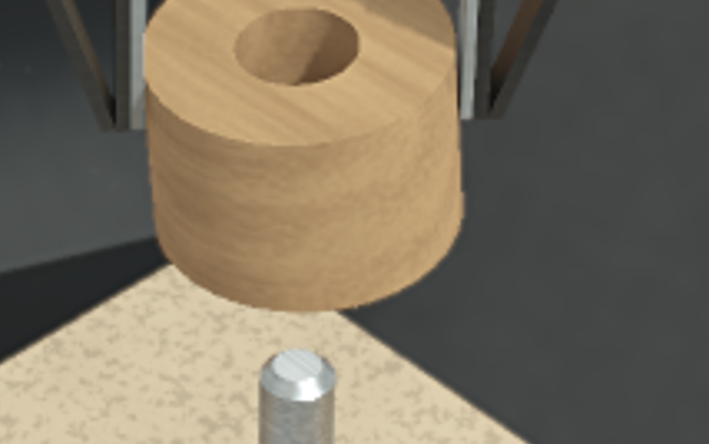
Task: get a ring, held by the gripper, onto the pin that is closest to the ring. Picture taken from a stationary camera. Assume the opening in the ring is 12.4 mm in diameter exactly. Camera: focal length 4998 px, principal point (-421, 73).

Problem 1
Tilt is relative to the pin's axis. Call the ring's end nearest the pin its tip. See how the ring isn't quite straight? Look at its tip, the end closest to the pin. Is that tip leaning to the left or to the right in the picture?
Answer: Right
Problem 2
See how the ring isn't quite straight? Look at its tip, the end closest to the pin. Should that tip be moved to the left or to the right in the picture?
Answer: Left
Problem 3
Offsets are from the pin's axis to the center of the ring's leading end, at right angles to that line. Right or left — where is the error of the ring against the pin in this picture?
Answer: Right
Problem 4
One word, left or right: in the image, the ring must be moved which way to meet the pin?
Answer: left
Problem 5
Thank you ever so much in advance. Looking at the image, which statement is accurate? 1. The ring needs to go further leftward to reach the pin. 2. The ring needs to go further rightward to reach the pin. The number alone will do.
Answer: 1
